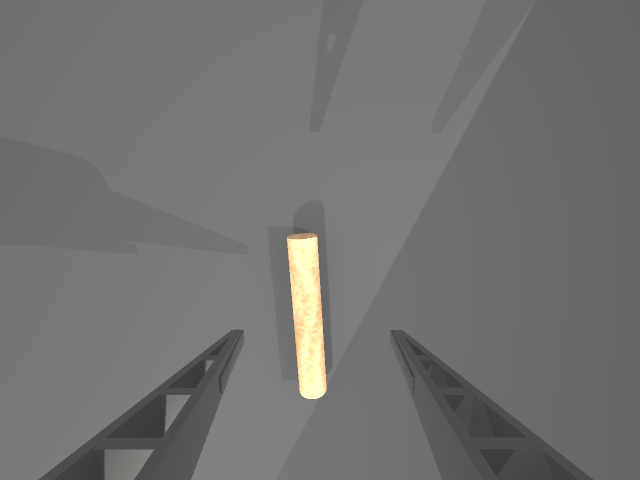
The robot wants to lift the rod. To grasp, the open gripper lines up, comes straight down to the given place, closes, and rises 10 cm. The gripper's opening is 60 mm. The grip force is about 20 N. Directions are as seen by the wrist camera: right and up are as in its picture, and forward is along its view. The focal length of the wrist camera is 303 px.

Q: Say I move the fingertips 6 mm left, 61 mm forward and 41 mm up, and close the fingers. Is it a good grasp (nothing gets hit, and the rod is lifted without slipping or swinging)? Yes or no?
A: Yes

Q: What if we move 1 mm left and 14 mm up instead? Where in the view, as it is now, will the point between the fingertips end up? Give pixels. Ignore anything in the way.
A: (313, 301)

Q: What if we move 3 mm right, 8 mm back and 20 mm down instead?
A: (325, 394)

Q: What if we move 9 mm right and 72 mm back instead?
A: (366, 465)

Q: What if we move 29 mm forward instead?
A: (317, 318)

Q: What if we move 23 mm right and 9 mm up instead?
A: (374, 314)

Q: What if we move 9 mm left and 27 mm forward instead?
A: (299, 319)

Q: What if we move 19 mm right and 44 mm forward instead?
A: (352, 311)

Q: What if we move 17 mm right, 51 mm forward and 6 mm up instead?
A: (347, 298)
